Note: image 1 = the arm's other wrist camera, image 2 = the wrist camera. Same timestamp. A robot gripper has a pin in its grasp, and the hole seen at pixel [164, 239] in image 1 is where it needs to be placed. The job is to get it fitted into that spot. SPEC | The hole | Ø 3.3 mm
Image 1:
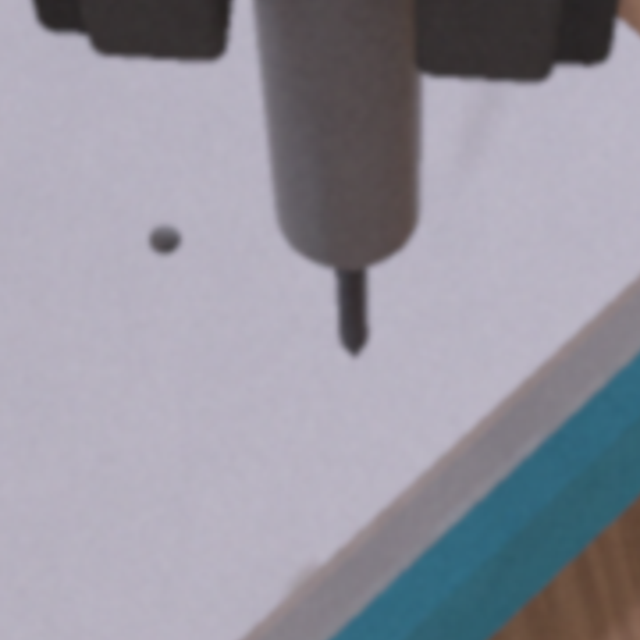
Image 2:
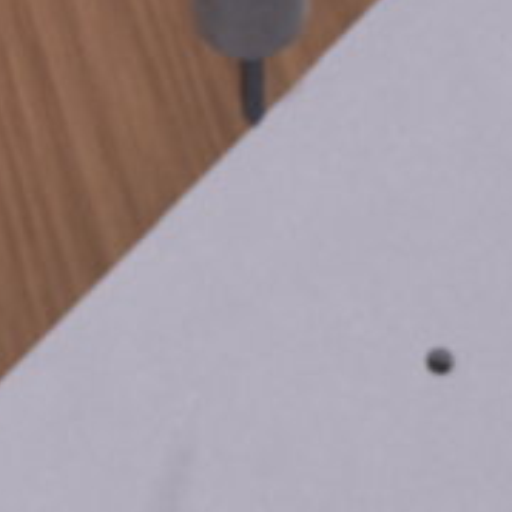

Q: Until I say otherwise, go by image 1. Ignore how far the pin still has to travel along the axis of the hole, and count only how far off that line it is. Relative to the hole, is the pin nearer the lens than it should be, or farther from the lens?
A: Nearer

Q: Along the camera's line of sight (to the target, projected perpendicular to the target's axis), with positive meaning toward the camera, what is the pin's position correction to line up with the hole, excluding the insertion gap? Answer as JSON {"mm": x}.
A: {"mm": -25.2}

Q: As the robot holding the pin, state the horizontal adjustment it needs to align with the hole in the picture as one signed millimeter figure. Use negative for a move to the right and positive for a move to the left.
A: +15.9 mm

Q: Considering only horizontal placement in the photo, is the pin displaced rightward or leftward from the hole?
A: It's displaced rightward.

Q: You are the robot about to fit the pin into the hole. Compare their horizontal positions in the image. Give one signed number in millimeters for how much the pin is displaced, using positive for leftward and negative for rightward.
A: -15.9 mm
